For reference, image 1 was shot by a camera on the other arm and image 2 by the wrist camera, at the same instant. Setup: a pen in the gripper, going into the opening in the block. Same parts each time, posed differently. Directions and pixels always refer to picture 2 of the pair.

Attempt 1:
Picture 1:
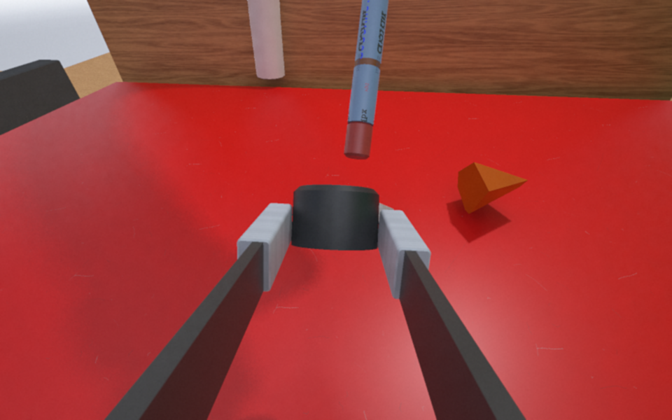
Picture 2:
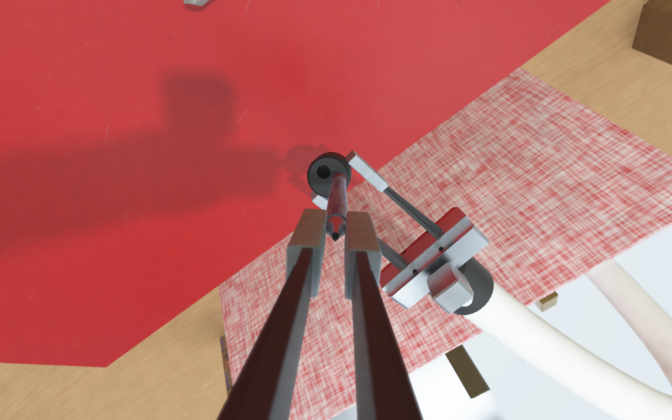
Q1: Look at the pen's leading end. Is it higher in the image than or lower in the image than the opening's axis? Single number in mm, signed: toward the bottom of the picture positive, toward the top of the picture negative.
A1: 4
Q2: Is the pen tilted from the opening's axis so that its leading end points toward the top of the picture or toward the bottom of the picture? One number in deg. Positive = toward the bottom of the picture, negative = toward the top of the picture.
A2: 2
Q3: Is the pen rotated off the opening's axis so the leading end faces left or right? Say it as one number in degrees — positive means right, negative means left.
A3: -5
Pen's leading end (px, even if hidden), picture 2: (339, 179)
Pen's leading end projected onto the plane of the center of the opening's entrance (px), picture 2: (340, 176)

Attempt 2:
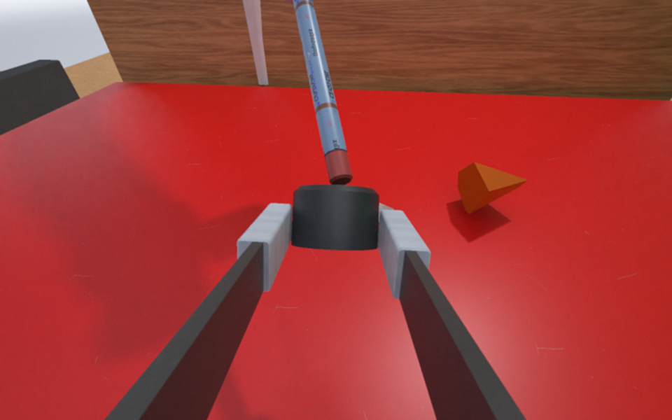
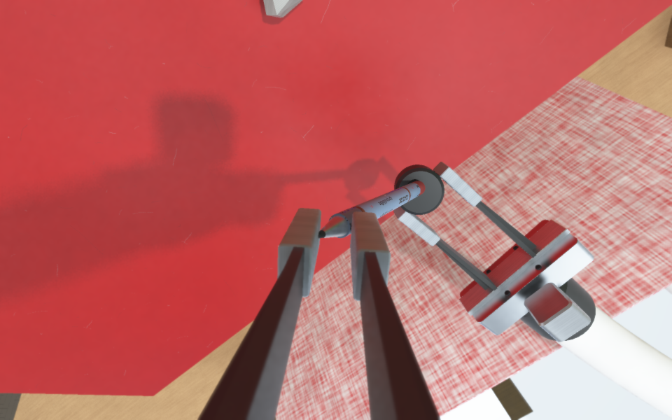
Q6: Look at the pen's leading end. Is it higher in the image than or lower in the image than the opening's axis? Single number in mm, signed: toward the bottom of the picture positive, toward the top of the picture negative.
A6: 0
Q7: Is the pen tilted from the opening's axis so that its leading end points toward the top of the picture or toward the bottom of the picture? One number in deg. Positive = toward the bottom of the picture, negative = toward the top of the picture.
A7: 1
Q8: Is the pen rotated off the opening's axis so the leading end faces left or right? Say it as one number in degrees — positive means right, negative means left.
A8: 22
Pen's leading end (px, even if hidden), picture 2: (418, 187)
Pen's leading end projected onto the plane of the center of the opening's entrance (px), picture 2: (417, 186)

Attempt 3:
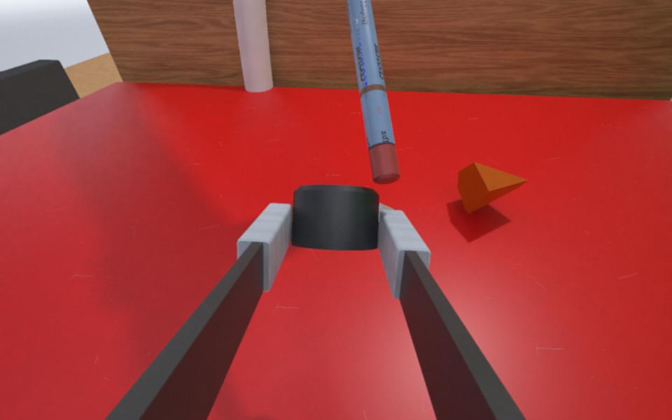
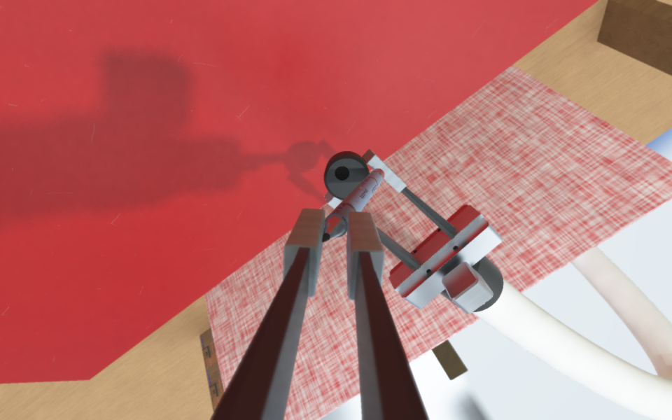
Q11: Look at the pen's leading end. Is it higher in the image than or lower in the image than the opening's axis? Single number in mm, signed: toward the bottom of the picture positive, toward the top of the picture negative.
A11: 1
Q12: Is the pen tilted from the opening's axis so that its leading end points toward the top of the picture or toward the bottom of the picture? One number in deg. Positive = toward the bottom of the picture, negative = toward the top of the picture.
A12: 1
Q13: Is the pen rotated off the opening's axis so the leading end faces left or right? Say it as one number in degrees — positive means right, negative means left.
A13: 14
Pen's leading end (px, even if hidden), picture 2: (378, 174)
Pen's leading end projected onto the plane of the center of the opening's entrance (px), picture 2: (377, 174)

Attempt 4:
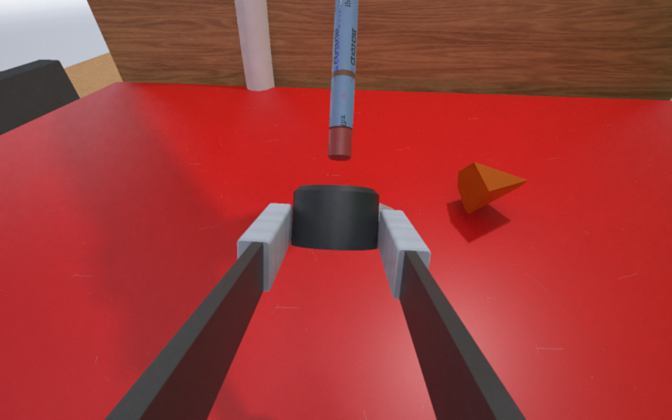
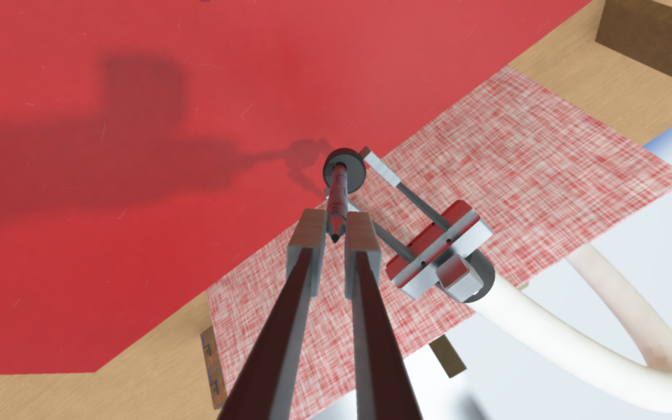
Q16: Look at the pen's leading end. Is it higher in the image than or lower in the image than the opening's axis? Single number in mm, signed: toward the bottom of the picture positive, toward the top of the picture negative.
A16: 0
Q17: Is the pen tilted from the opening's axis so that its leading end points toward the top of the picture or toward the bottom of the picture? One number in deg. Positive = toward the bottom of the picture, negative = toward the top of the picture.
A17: 0
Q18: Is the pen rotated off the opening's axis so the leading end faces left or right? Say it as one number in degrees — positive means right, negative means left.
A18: 0
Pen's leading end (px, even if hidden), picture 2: (339, 171)
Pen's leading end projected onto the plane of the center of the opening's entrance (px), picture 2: (340, 168)
